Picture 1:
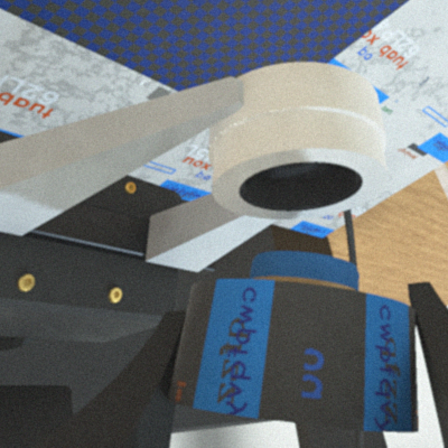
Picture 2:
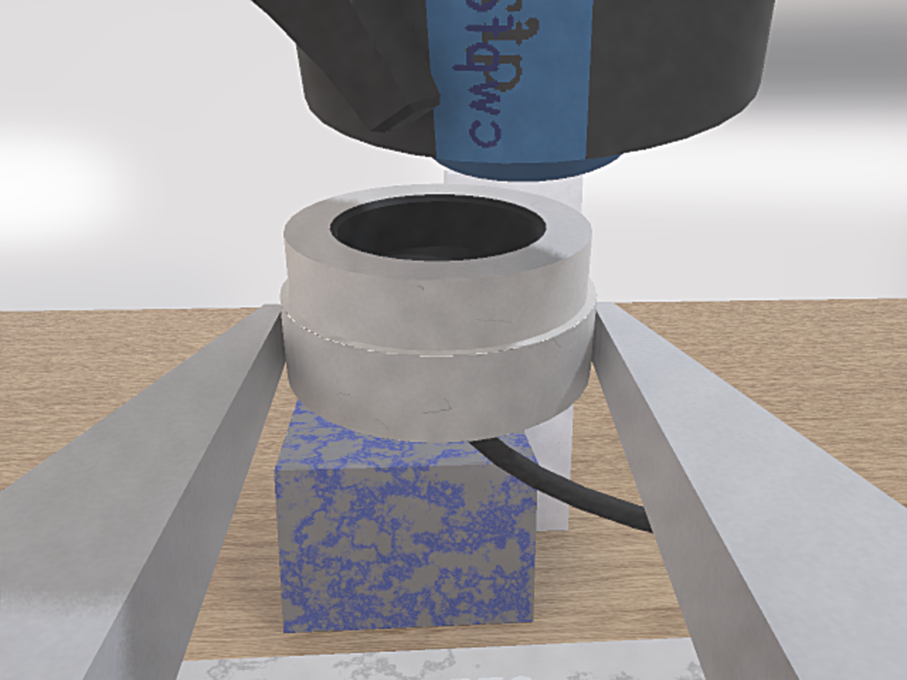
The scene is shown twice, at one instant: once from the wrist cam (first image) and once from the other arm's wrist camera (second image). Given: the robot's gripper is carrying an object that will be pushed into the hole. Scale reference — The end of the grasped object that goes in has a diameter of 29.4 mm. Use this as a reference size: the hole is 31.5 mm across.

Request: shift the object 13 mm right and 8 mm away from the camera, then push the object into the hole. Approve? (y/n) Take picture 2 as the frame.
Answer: No. That move goes the wrong way. Swing the object's rear end 3 deg right and 10 deg away from the camera, pivoting on its leading end. Shift the object 13 mm left and 8 mm away from the camera. Then push it straight in.
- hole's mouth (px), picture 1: (301, 188)
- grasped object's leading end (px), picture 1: (305, 263)
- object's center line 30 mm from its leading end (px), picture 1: (293, 400)
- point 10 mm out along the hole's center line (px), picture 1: (304, 226)
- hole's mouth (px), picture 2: (438, 223)
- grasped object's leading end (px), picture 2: (526, 137)
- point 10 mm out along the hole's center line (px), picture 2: (438, 159)
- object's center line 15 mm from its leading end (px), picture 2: (526, 24)
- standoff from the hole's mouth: 15 mm
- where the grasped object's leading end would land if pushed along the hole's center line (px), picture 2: (522, 242)
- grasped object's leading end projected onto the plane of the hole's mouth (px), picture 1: (301, 208)
